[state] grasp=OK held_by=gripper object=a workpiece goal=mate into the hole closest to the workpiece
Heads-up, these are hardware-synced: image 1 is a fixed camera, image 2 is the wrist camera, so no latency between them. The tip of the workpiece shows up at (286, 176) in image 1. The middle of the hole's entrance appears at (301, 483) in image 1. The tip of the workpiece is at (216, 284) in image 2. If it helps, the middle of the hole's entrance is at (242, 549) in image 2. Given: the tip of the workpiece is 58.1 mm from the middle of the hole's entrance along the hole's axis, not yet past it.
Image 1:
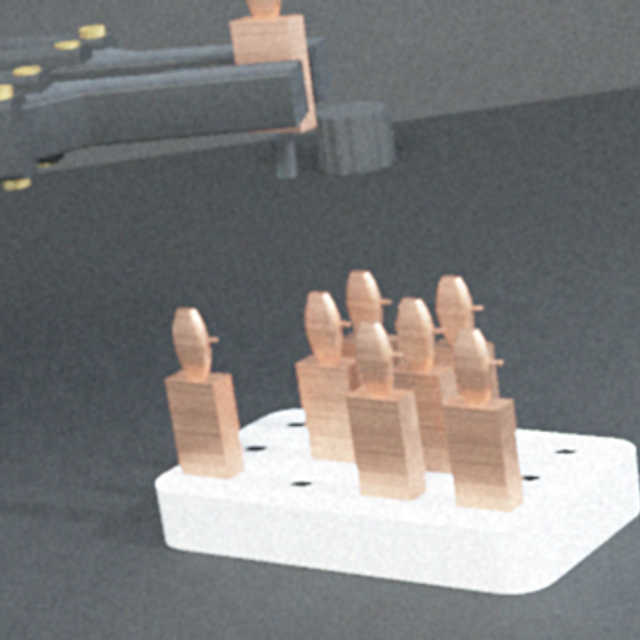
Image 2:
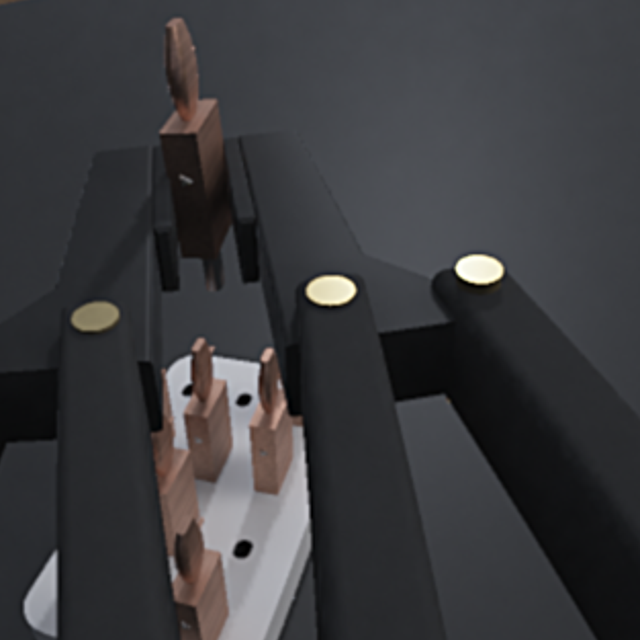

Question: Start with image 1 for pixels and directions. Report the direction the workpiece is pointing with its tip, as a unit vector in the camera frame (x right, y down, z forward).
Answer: [0.09, 0.95, 0.30]
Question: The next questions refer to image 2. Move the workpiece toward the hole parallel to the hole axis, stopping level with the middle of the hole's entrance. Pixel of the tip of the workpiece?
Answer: (241, 525)
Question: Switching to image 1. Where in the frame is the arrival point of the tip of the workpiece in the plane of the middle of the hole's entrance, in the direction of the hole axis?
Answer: (332, 482)
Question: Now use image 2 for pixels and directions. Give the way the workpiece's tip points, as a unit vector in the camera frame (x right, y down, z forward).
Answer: [0.15, 0.90, 0.42]
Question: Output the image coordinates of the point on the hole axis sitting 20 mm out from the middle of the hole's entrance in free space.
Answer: (235, 481)
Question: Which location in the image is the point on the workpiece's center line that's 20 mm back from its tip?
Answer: (197, 166)
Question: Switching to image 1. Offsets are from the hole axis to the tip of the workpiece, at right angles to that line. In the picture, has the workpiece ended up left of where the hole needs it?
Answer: No
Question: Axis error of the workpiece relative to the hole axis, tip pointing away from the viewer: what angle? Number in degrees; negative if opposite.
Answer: -2
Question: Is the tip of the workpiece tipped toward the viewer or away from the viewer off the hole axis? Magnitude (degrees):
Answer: 2° toward
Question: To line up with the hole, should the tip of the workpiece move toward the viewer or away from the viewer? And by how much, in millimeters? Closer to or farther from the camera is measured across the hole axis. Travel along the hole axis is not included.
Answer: 1.7 mm away
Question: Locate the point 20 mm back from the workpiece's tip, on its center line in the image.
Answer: (271, 63)
